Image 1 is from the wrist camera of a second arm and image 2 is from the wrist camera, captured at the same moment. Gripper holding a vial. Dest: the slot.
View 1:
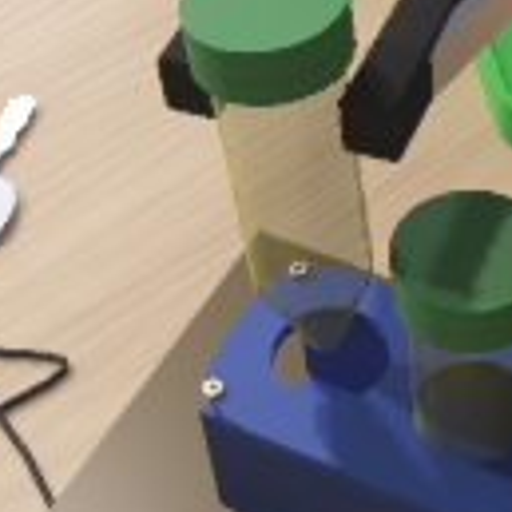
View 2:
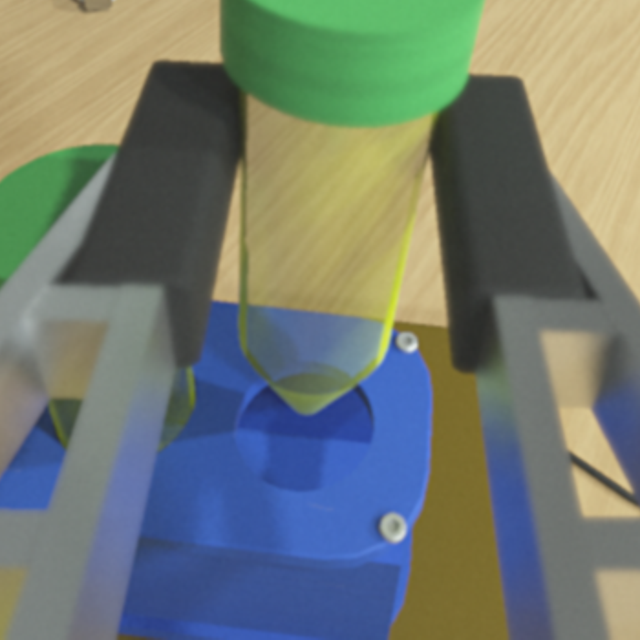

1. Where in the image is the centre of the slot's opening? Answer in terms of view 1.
(330, 353)
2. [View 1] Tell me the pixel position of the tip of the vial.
(325, 340)
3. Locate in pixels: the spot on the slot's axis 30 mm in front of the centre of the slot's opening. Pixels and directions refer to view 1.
(318, 257)
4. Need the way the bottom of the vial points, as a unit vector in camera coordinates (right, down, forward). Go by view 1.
[0.11, 0.72, 0.68]
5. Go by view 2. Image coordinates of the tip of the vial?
(306, 398)
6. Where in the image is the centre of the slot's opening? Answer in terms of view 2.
(305, 421)
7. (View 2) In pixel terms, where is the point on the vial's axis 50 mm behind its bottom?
(328, 199)
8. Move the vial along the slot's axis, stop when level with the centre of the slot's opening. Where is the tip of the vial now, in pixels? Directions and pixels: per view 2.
(306, 416)
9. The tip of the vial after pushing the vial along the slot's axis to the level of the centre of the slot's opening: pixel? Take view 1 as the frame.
(327, 357)
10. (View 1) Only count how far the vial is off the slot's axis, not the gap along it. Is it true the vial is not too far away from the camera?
Yes
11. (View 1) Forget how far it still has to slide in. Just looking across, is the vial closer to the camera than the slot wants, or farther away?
closer
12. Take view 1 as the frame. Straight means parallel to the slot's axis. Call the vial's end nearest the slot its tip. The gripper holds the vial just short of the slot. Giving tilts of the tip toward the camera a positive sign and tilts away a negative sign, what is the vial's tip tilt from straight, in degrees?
+3°
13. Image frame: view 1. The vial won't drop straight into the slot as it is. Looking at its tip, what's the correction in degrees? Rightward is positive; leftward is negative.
-2°
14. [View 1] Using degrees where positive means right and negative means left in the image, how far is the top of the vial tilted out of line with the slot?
-2°
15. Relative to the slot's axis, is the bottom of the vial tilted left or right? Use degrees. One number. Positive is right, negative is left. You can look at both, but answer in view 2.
-3
